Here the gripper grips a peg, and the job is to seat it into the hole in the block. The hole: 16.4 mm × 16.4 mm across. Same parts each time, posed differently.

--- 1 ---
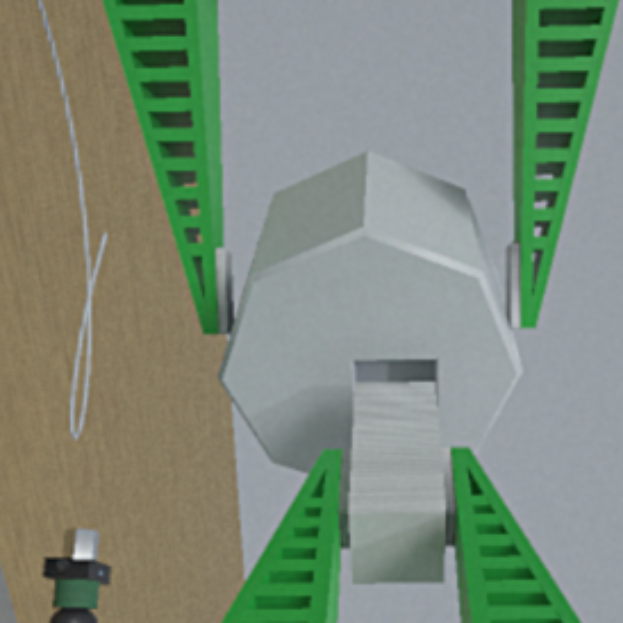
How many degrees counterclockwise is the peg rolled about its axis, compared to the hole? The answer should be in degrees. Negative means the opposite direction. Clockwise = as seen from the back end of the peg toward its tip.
0

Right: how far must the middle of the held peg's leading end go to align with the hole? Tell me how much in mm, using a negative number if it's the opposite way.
0.0

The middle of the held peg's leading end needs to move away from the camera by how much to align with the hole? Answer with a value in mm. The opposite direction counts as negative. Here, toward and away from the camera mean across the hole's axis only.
0.0

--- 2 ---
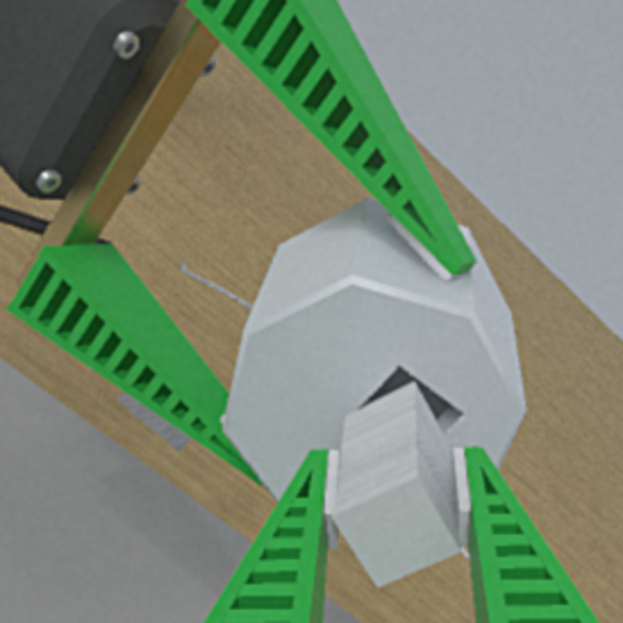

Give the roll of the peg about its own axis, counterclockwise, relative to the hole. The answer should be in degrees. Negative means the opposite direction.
-23

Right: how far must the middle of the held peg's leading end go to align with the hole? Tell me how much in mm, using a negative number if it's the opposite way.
1.2

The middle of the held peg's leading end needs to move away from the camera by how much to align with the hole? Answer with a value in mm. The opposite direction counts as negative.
-1.8

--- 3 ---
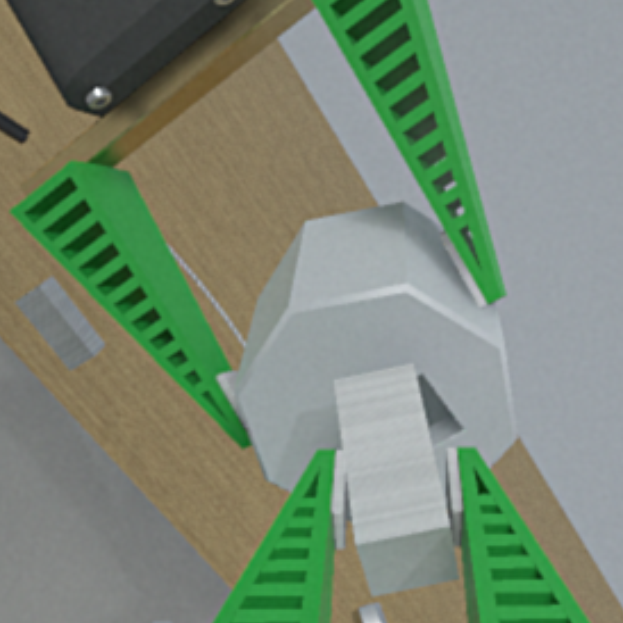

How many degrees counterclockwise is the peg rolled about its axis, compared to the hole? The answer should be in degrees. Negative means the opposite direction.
-24

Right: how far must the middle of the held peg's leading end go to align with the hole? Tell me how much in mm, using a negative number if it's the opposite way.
6.0

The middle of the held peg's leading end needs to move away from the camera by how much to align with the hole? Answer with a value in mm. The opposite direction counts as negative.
12.0

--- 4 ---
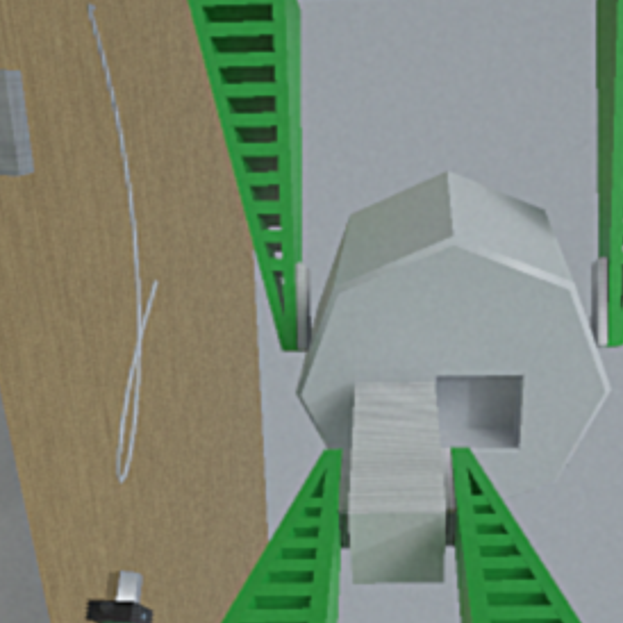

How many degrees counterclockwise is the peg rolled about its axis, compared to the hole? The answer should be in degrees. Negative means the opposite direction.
-1

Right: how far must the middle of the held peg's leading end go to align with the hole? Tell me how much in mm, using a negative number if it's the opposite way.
16.0

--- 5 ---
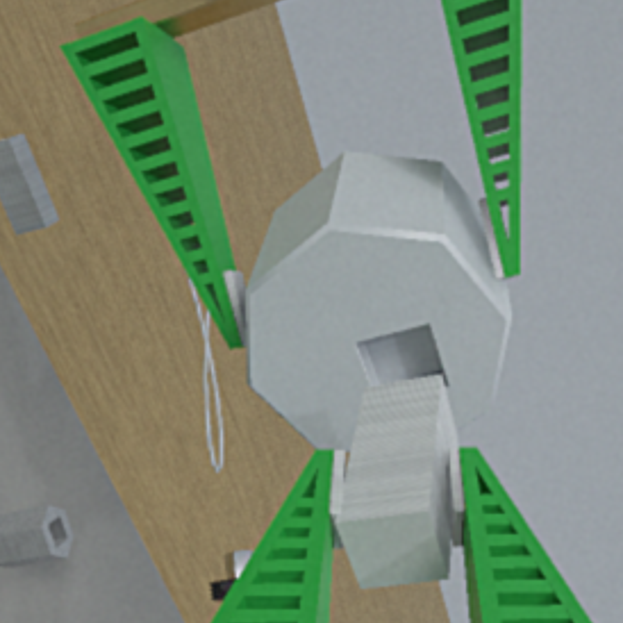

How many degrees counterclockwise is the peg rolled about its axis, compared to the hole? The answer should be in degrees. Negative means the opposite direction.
-3

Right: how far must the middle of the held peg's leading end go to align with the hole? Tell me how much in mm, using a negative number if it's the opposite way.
-2.2

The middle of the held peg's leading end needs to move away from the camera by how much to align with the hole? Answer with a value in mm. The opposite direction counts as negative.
4.1

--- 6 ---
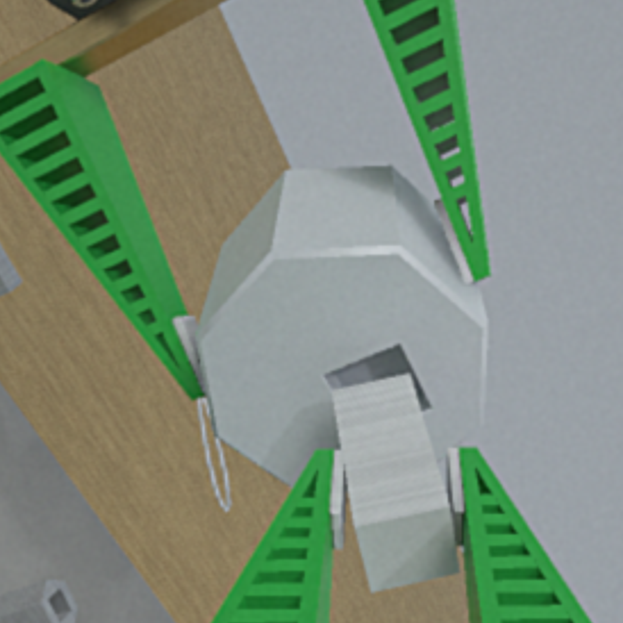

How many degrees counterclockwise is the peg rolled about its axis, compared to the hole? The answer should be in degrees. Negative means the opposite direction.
-15

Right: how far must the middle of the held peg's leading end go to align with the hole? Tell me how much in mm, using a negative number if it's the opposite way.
0.3

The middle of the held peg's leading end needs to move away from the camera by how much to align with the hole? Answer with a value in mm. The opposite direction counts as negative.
-0.4

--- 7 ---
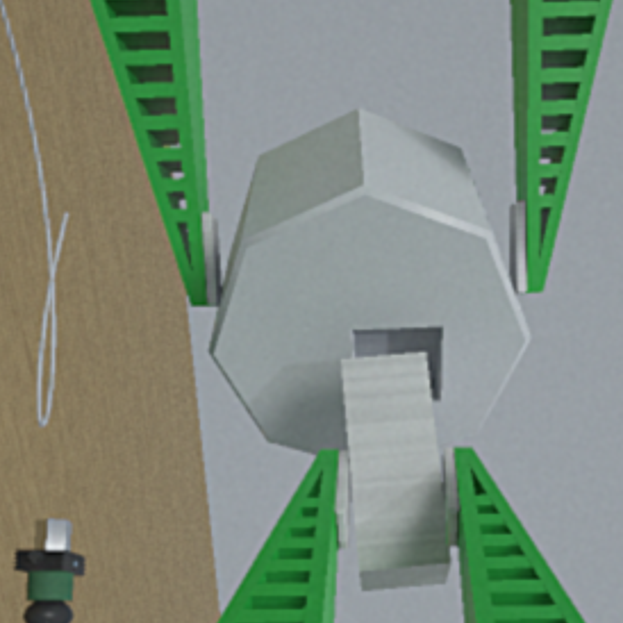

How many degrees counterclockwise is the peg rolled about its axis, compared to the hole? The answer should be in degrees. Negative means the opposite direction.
1

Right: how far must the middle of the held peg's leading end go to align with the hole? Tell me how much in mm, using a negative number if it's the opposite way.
2.8

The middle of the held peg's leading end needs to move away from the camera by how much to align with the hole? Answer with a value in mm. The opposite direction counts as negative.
1.4

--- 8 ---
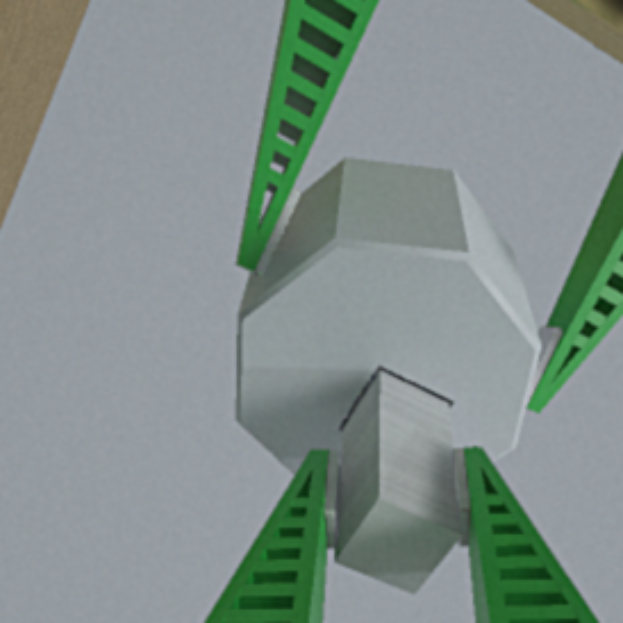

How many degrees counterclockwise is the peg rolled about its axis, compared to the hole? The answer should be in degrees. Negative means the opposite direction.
0

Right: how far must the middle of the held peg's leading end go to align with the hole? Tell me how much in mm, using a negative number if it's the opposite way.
-0.1

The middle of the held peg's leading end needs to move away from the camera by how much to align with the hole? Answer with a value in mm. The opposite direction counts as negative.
0.0
